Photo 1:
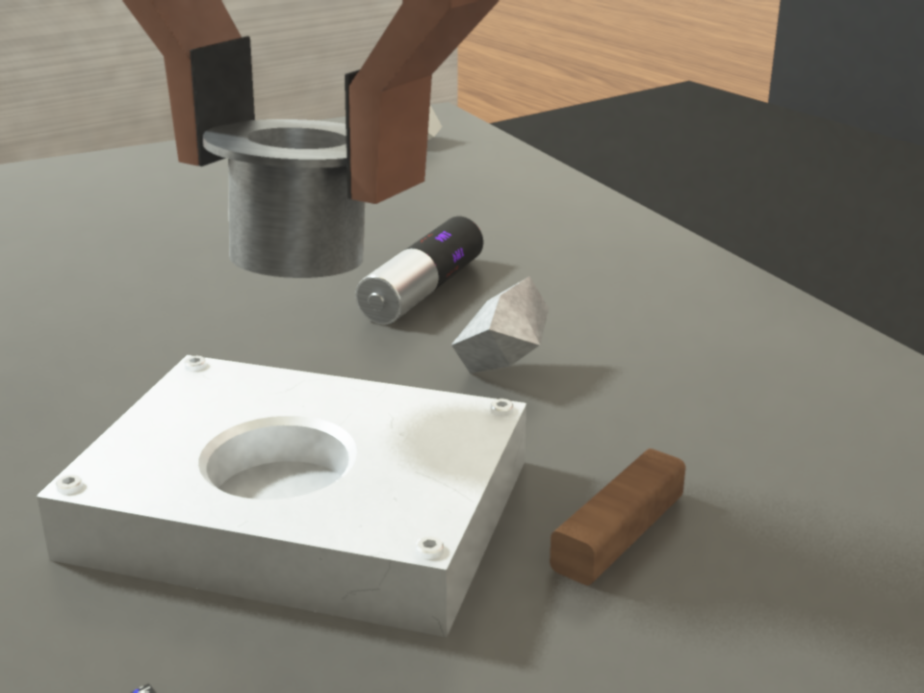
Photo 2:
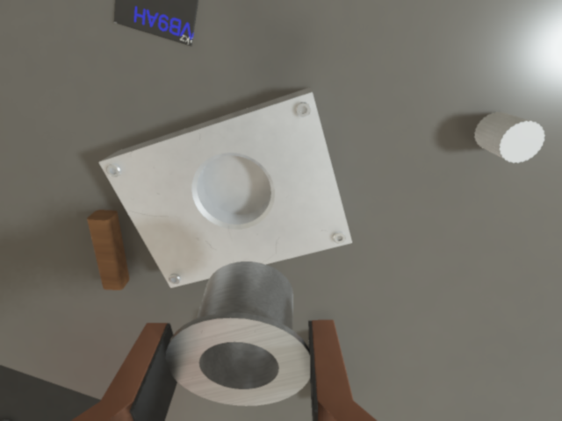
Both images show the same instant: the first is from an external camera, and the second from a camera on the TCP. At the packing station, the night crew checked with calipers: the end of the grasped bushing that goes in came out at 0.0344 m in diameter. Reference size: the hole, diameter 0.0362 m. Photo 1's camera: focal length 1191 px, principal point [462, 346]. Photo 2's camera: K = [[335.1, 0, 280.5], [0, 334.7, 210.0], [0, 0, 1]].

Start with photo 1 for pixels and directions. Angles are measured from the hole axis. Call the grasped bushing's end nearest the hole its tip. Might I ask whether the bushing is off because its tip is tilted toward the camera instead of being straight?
Yes

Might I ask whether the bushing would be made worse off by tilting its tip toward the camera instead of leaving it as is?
Yes

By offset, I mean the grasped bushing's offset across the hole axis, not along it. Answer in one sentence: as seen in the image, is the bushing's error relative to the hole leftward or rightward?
Its error is rightward.

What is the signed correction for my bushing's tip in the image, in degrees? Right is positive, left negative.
4°

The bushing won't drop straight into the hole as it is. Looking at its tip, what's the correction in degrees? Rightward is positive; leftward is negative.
+4°

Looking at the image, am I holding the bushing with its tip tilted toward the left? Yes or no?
Yes

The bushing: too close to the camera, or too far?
Too far

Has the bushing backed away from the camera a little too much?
Yes

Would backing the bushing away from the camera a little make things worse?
Yes
